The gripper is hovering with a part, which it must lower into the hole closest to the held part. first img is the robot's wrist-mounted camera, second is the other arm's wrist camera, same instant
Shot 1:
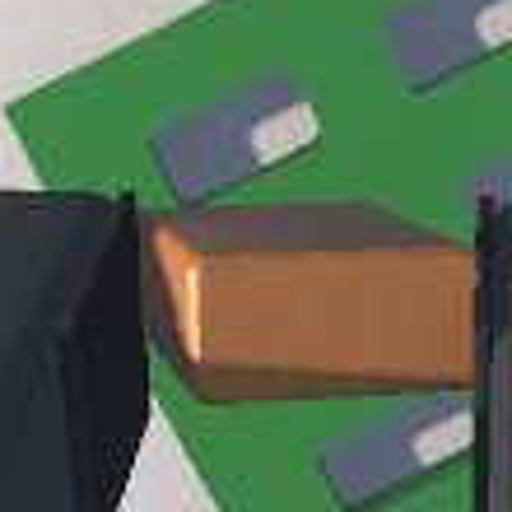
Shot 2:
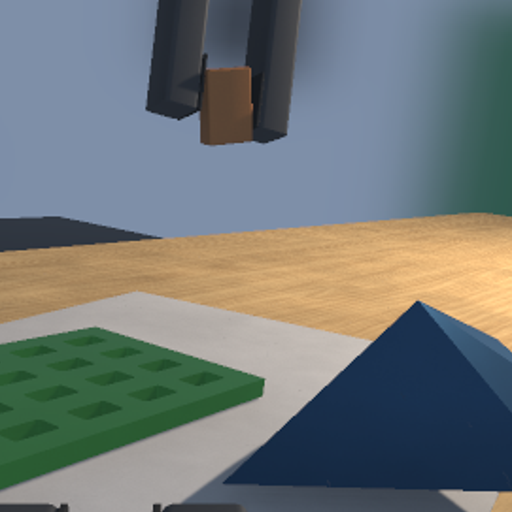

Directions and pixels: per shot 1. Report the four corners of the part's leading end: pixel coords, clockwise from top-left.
(137, 213), (367, 206), (369, 313), (139, 323)
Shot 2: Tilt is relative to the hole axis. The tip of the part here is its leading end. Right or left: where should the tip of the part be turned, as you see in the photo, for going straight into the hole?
left
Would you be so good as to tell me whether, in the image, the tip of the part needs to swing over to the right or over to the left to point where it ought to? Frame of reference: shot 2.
It needs to swing 8° over to the left.
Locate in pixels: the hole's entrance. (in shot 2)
(201, 378)
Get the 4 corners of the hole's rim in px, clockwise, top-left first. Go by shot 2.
(176, 379), (205, 371), (225, 377), (197, 386)
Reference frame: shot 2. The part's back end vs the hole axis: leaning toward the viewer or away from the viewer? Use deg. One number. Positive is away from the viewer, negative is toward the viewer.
-6
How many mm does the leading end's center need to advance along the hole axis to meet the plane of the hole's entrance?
88.1 mm
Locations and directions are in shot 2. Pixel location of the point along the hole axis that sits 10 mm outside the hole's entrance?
(204, 353)
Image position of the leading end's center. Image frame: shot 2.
(226, 142)
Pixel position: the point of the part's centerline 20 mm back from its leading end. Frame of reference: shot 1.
(320, 312)
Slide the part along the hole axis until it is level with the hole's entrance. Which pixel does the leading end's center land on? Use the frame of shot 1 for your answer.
(238, 136)
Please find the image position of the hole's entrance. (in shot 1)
(235, 139)
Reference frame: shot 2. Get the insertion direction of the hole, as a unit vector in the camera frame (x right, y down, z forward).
[-0.10, 0.96, 0.27]
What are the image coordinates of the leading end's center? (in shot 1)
(254, 264)
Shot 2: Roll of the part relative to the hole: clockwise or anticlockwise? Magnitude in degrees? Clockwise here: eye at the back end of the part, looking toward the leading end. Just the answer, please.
Clockwise, 27°
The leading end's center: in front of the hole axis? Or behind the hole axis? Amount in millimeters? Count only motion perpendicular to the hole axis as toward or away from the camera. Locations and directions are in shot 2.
In front, 0.6 mm
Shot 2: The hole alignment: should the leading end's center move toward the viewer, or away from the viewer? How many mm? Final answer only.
Away, 0.6 mm
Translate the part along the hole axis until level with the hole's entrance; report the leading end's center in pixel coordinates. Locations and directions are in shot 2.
(201, 379)
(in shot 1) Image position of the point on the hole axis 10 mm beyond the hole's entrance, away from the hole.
(236, 149)
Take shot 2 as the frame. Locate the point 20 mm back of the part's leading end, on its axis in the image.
(224, 83)
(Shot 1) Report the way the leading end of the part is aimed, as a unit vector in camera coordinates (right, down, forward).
[-0.32, 0.06, 0.95]
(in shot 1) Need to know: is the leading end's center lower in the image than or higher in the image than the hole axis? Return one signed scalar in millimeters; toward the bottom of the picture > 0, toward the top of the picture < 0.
-0.4
